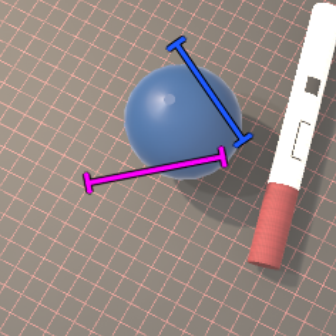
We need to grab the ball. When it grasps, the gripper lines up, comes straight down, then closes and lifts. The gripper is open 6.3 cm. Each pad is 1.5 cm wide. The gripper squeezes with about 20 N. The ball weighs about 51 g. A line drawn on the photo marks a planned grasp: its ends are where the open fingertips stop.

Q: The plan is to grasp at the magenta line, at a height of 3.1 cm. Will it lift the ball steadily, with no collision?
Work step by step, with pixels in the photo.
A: Open fingertips: [87, 183] and [222, 156]
Way in: a finger hits the ball at [216, 133].
Answer: No.
